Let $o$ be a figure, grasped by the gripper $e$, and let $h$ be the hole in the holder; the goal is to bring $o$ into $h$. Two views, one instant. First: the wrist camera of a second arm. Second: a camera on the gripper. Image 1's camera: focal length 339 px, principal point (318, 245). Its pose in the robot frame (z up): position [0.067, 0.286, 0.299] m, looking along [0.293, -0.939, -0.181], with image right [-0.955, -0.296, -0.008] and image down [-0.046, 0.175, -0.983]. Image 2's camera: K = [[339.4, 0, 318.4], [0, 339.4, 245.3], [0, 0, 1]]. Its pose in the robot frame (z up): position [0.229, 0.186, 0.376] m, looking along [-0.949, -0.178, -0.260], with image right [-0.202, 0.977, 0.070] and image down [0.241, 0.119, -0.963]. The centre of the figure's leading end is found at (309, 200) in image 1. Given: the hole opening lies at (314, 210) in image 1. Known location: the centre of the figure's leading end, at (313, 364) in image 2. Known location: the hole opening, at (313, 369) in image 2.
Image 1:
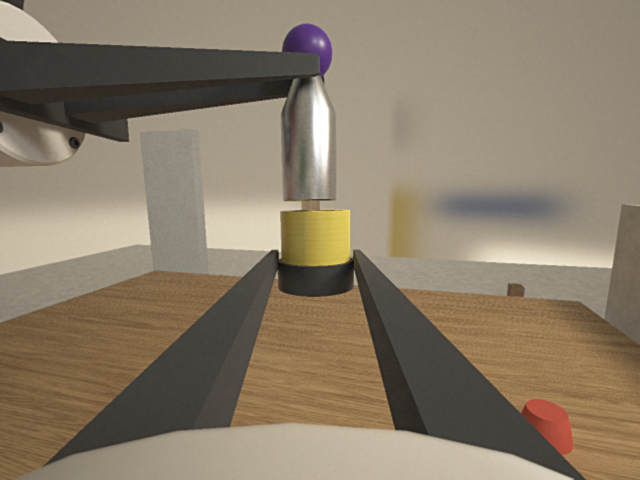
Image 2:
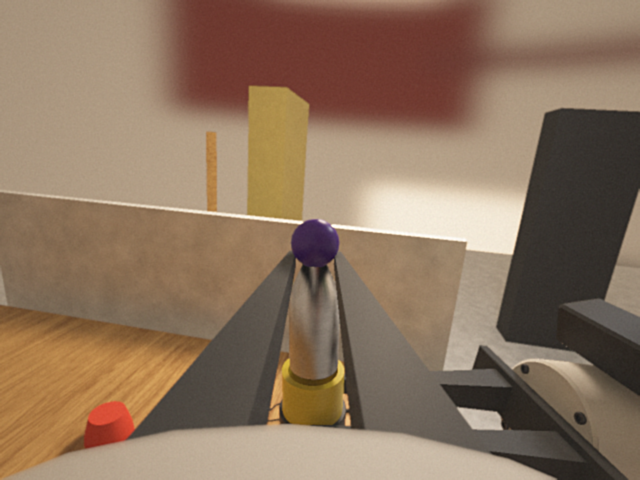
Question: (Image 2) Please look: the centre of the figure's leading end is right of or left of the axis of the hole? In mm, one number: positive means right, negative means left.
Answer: 0.3
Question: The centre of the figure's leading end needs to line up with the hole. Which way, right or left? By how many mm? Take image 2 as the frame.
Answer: Left, 0.3 mm
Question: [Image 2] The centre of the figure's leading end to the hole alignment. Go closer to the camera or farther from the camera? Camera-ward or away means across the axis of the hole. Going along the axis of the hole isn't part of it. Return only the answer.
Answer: Farther
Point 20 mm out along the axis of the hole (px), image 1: (314, 155)
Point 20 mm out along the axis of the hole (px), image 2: (313, 326)
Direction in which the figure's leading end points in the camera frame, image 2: [-0.01, 0.96, 0.27]
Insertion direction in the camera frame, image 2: [-0.01, 0.96, 0.27]
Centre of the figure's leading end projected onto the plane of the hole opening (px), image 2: (313, 372)
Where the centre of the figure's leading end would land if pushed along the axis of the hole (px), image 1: (310, 210)
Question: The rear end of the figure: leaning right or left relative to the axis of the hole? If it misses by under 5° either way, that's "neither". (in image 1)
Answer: neither
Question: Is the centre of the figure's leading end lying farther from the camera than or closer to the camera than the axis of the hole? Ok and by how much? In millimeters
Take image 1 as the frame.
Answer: Closer, 0.1 mm
